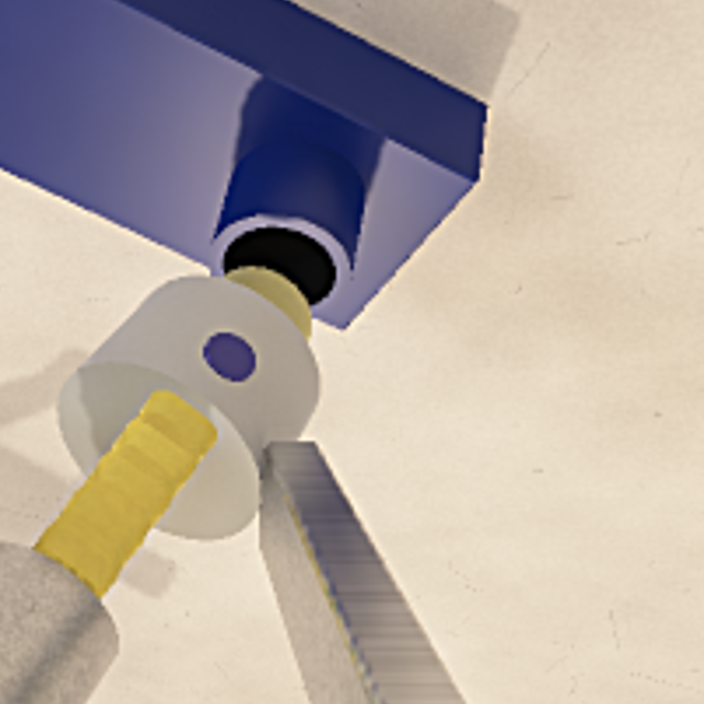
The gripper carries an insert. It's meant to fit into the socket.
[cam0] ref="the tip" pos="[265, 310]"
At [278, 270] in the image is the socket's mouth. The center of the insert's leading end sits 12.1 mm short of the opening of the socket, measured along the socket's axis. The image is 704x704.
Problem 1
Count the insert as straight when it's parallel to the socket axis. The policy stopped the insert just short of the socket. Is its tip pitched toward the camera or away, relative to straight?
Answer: Its tip is pitched away from the camera.
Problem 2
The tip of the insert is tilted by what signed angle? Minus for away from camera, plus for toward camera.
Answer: -4°
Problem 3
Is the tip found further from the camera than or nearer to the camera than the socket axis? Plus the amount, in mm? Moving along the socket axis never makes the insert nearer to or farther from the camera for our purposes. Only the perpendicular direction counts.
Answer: 4.7 mm nearer
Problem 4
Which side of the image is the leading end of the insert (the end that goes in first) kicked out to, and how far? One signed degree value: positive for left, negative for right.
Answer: -17°
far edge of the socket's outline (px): [269, 309]
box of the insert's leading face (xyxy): [220, 267, 311, 351]
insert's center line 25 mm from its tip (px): [171, 435]
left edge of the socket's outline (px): [223, 258]
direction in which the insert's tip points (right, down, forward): [0.51, -0.67, 0.55]
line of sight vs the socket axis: 45°
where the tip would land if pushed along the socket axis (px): [280, 244]
